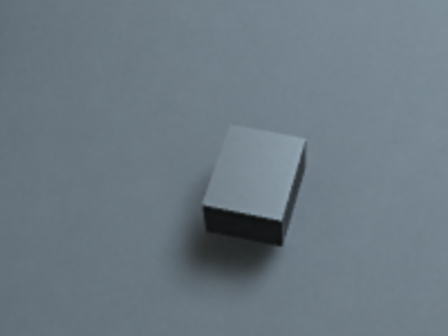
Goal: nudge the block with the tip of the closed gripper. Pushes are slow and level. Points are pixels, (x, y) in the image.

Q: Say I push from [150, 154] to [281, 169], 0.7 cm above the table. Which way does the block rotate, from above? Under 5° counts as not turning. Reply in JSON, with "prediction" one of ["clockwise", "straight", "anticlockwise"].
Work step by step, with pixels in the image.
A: In the image, it goes mostly right.
The center of mass is at [256, 185].
The push's line passes above the center of mass.
Pushing right, above the center of mass, turns it clockwise.
Answer: {"prediction": "clockwise"}
